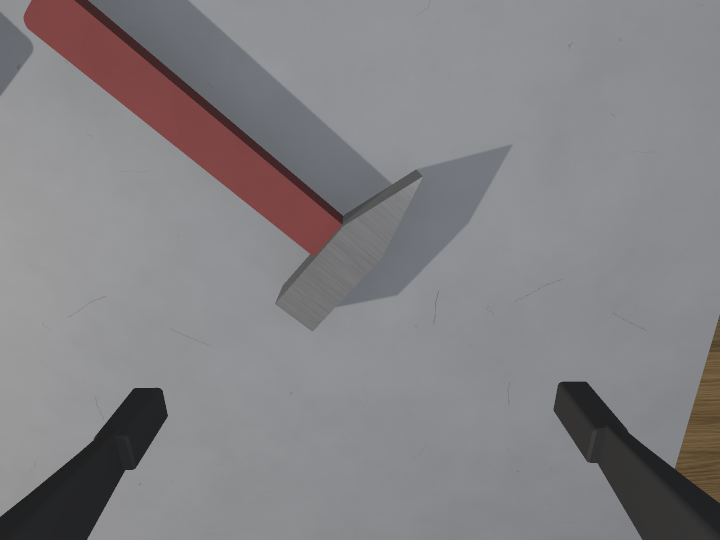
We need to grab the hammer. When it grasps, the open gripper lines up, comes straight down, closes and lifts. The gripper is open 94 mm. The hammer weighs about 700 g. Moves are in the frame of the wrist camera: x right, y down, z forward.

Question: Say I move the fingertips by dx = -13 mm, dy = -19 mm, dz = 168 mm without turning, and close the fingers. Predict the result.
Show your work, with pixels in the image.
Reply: Open fingertips: (266, 290) and (413, 288)
Their height above the table: 18 mm
Way in: clear.
The fingers overlap it by 12 mm from their tips.
Width at the pads: 38 mm
Once gripped, the pads press on it about 25° from head-on.
Weight: about 700 g
Center of mass: (330, 245), 30 mm horizontally from the middle of where it's gripped
That's more twist than the pads can resist.
Answer: It swings in the fingers, since they grip too far from its center of mass.

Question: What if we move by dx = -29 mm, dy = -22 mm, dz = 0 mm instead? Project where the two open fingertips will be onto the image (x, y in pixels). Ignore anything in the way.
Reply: (46, 309) and (435, 303)

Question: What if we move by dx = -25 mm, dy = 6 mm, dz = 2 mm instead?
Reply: (67, 421) and (447, 416)
